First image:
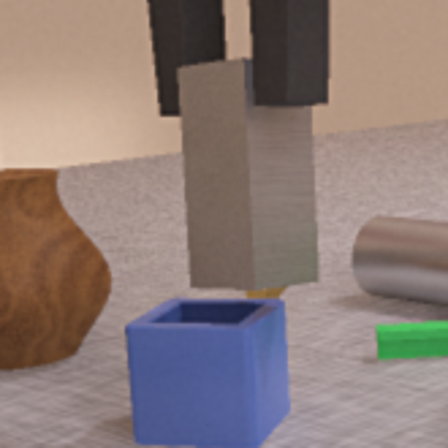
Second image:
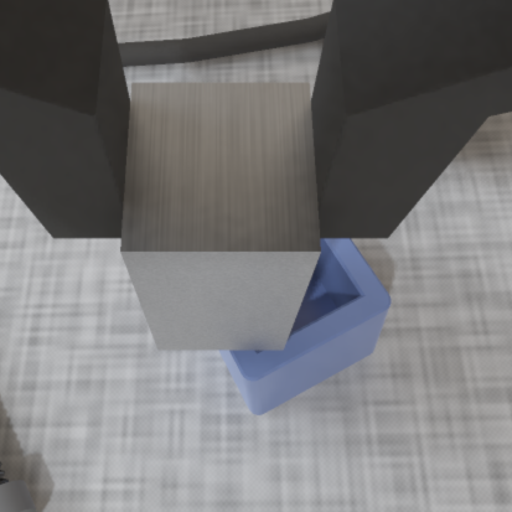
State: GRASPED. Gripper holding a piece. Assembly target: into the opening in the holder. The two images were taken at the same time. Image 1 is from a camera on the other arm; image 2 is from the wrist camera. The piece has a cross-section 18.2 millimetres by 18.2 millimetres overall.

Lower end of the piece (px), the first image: (255, 284)
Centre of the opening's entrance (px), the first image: (207, 312)
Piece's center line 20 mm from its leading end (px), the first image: (249, 184)
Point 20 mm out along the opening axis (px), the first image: (201, 214)
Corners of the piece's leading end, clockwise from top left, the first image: (190, 288), (254, 279), (319, 281), (255, 290)
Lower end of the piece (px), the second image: (220, 289)
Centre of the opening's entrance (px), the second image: (280, 272)
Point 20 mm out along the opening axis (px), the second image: (279, 216)
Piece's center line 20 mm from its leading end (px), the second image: (220, 243)
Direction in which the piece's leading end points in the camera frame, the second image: [0.00, 0.46, 0.89]
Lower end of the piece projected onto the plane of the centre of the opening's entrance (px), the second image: (223, 302)
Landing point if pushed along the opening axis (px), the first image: (256, 312)
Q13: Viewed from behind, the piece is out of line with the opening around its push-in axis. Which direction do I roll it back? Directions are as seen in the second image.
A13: Counterclockwise
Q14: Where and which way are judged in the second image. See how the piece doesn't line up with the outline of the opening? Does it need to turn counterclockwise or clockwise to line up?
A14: counterclockwise
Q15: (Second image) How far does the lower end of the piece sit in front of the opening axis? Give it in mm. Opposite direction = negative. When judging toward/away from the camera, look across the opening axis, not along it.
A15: 3.9
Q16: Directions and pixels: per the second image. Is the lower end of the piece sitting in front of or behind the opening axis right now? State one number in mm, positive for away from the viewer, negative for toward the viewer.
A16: -3.9
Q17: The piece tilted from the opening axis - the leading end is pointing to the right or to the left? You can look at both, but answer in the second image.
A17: Left
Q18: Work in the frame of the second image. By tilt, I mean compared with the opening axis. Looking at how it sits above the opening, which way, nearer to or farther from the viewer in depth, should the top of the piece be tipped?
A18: Away from the viewer
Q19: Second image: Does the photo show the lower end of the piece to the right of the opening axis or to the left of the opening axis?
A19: Left
